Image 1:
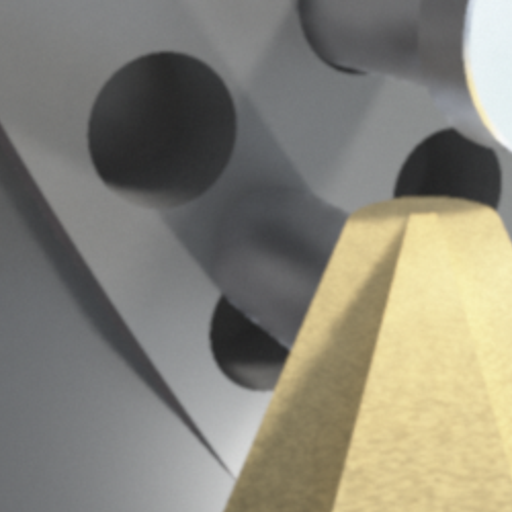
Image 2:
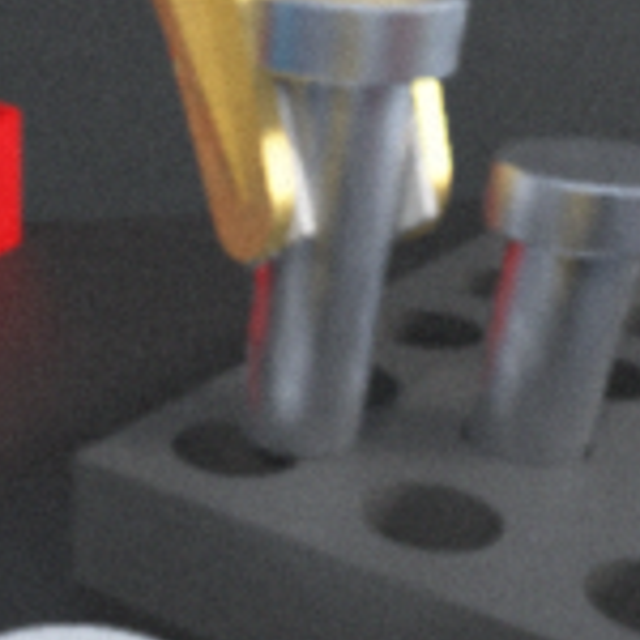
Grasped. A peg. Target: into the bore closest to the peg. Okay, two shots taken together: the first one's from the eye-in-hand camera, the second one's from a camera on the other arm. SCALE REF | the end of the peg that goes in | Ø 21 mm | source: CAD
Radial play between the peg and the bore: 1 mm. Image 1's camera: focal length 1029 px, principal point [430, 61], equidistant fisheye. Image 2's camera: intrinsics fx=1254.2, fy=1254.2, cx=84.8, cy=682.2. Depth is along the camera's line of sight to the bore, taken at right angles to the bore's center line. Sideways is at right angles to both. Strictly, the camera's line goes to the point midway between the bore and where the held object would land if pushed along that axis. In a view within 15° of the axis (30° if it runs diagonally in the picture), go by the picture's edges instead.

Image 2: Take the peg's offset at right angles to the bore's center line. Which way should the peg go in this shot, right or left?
It should go left.
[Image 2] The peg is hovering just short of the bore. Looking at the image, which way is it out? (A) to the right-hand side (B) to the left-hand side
A
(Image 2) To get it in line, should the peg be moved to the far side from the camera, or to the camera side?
To the camera side, 7 mm.
